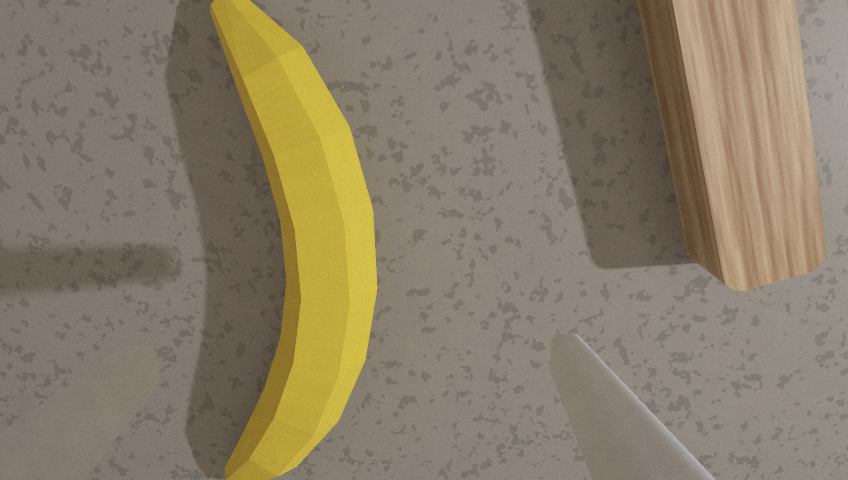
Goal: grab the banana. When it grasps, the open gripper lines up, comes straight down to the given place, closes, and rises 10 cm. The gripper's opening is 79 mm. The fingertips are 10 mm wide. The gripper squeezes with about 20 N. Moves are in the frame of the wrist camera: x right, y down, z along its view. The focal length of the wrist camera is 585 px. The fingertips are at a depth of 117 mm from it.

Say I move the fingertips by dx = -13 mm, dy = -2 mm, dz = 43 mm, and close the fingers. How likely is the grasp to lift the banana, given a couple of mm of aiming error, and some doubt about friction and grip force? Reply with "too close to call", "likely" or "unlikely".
unlikely
